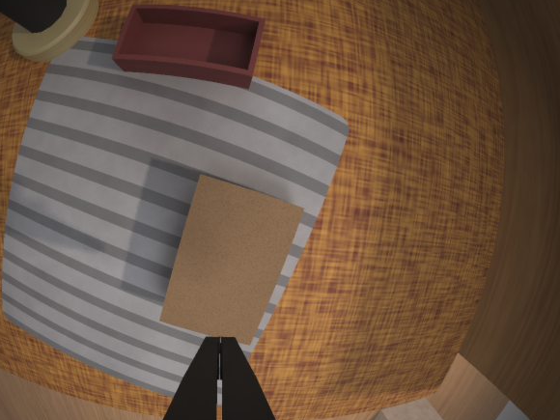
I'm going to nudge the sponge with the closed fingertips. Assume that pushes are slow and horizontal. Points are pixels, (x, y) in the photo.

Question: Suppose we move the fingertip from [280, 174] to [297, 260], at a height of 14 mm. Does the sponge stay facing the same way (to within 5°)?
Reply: No
